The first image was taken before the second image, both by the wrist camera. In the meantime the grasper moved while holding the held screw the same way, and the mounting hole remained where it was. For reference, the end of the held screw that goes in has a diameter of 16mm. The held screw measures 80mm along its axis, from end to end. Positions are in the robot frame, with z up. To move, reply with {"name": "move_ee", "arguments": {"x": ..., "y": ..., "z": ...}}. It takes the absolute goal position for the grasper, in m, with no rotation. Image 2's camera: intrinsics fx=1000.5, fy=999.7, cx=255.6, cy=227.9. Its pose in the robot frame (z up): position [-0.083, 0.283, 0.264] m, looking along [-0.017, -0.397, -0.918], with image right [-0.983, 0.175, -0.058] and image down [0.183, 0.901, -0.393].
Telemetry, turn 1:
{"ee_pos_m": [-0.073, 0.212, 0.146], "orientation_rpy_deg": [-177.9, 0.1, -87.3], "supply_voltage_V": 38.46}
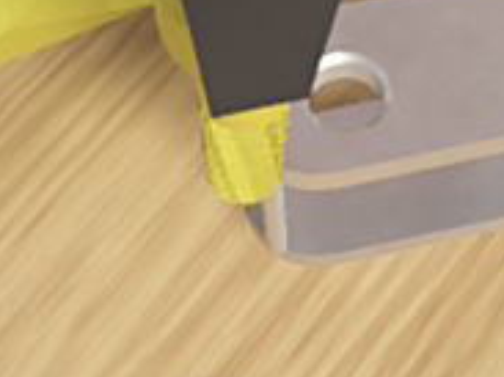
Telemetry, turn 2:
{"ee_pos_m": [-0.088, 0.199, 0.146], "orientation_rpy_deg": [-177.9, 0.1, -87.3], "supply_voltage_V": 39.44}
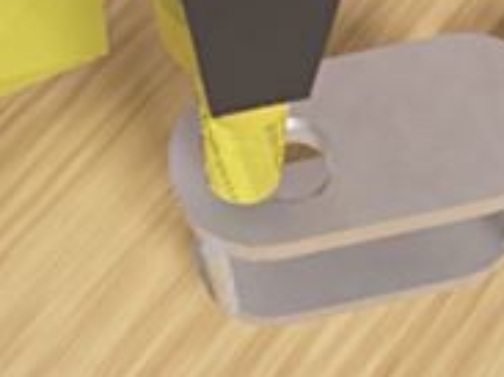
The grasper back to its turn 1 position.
{"name": "move_ee", "arguments": {"x": -0.073, "y": 0.212, "z": 0.146}}
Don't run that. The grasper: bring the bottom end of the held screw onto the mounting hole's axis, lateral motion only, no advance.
{"name": "move_ee", "arguments": {"x": -0.098, "y": 0.198, "z": 0.146}}
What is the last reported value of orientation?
[-177.9, 0.1, -87.3]
